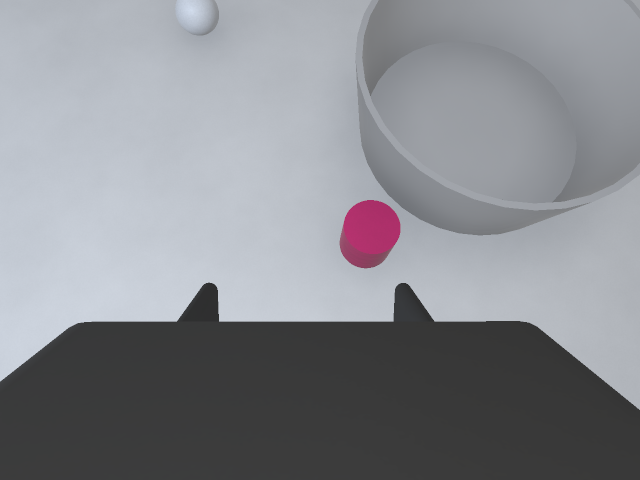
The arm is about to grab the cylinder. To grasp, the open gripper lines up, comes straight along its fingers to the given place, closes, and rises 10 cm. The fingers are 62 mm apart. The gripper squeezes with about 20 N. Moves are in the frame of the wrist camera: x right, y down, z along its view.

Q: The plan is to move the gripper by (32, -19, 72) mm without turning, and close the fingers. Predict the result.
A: The fingers miss it, and close on air.
